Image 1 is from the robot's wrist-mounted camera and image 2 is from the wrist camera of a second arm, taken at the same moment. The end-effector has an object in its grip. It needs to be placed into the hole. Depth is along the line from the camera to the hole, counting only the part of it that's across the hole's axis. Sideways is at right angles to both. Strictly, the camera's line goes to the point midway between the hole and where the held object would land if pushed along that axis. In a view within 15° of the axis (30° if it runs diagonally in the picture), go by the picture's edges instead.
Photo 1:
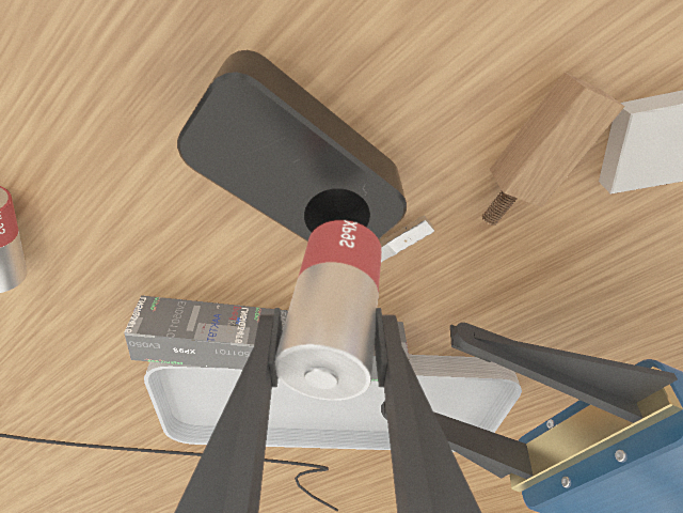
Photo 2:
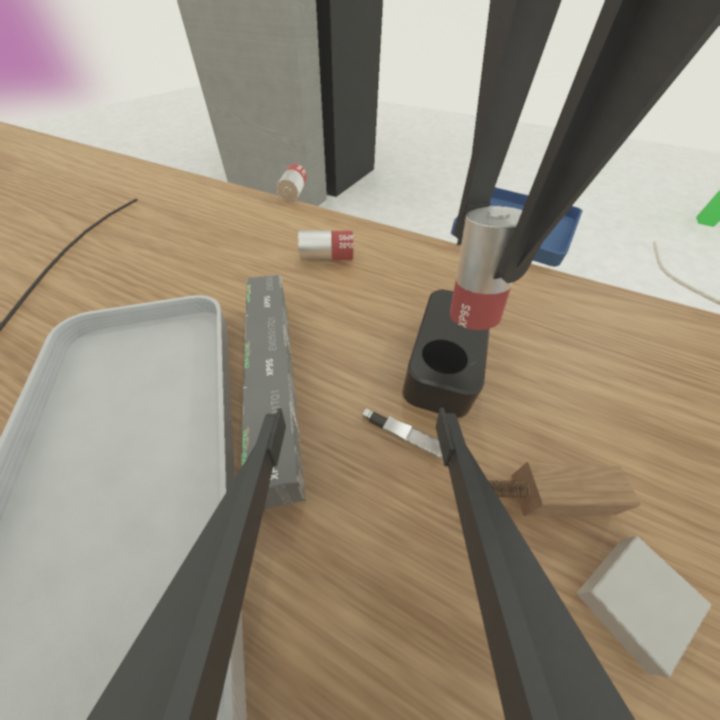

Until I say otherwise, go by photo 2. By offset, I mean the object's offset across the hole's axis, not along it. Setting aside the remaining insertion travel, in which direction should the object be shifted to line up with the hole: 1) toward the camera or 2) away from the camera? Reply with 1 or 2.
1

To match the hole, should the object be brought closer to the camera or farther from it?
Closer

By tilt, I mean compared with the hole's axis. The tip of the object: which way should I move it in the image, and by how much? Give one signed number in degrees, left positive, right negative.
7.5°

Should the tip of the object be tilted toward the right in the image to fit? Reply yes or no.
no

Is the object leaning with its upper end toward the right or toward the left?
Its upper end is leaning toward the left.

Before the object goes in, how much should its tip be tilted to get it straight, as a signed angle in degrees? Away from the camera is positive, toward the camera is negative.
+4.7°

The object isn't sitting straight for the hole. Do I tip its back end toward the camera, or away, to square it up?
Toward

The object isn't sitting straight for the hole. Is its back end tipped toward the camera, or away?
Away

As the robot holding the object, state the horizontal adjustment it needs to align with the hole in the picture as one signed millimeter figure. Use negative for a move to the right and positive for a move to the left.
+7.4 mm
